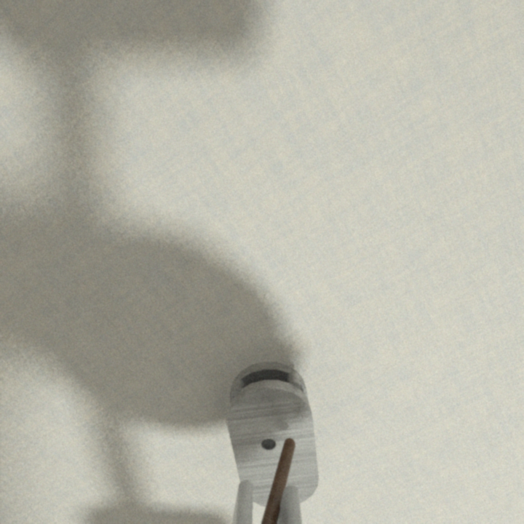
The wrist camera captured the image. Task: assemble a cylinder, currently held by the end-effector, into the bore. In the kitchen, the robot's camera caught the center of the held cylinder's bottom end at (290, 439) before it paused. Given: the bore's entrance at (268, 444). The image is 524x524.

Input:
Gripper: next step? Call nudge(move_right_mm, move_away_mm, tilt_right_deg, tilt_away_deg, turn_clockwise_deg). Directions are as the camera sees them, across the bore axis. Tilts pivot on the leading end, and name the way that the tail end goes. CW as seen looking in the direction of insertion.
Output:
nudge(-9.3, 7.8, 19, 4, 0)
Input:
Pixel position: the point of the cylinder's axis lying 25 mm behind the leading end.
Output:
(274, 503)
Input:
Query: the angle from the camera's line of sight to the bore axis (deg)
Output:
51°
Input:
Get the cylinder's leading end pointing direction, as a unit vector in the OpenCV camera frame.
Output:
[0.30, -0.27, 0.91]
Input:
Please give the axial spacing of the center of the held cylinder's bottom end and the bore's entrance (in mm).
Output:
5.1 mm
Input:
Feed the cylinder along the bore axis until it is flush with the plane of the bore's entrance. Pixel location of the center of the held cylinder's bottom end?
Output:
(289, 428)
